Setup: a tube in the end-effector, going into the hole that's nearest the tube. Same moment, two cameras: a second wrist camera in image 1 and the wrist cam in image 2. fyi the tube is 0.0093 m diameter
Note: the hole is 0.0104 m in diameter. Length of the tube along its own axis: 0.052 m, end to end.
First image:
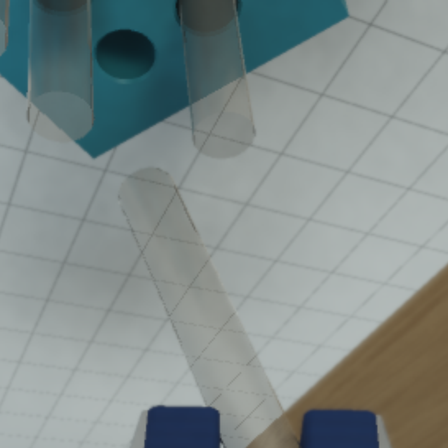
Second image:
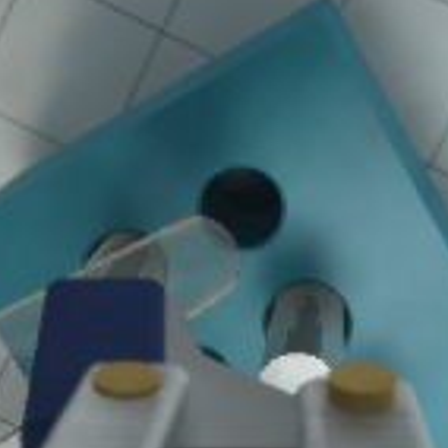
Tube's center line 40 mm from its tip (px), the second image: (23, 362)
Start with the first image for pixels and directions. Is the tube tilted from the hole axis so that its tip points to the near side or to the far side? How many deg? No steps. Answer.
Far side, 1°
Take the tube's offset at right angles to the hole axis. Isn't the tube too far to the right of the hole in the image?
Yes
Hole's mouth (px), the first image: (125, 57)
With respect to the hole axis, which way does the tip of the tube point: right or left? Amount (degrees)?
Left, 16°
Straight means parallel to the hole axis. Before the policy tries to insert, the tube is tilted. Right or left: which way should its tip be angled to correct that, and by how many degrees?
Right, 16 degrees
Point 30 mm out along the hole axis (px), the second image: (219, 263)
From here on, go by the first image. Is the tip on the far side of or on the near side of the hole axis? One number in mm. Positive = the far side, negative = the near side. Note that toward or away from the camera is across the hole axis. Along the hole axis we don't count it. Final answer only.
0.3
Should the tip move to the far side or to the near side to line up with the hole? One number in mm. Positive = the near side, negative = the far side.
0.3
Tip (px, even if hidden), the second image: (203, 257)
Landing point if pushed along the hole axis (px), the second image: (226, 204)
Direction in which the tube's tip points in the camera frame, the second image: [0.39, -0.22, 0.89]
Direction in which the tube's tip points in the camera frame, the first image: [-0.36, -0.82, 0.44]
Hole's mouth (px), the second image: (240, 208)
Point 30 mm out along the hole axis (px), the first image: (133, 190)
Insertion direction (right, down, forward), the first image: [-0.09, -0.89, 0.46]
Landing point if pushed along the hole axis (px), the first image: (136, 58)
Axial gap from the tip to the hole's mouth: 29.3 mm
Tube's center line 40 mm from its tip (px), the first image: (239, 397)
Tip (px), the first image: (144, 187)
